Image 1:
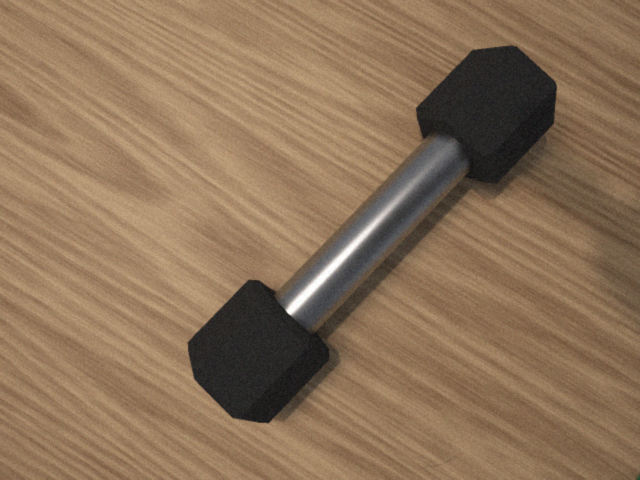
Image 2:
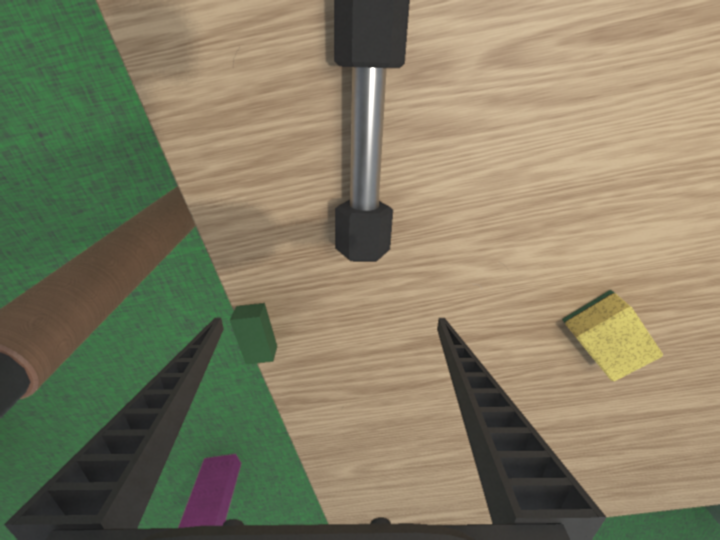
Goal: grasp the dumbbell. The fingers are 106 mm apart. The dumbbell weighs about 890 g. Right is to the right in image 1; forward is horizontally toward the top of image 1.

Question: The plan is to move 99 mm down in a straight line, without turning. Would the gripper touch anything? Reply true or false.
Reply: false
